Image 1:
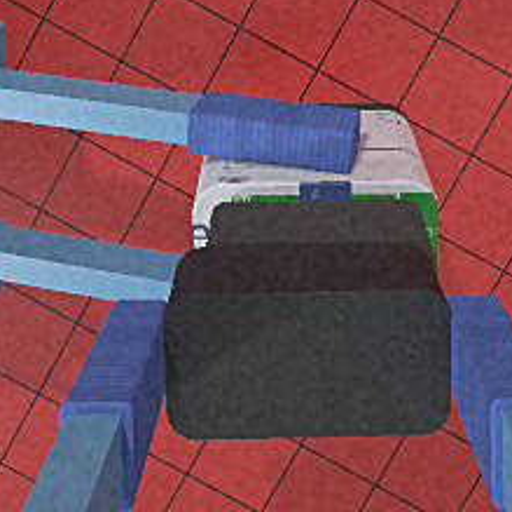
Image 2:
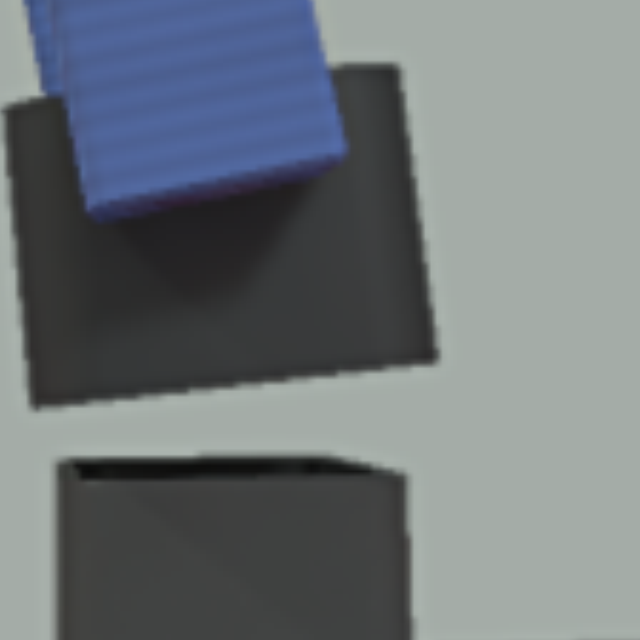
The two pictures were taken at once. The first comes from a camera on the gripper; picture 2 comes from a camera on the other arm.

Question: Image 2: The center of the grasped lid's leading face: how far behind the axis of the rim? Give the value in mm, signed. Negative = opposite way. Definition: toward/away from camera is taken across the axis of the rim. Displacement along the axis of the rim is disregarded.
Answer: -3
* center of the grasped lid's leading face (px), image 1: x=304, y=309
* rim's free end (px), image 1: x=319, y=293
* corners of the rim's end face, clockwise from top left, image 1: x=203, y=243, x=434, y=239, x=433, y=342, x=207, y=346
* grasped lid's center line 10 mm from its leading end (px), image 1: x=306, y=337
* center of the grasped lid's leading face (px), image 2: x=213, y=389
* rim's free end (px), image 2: x=211, y=465
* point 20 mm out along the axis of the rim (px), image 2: x=207, y=186
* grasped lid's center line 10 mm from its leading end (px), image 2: x=197, y=248
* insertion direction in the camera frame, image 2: [0.02, 0.98, -0.21]
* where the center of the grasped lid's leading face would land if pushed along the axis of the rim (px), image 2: x=214, y=467
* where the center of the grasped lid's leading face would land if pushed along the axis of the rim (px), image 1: x=303, y=293
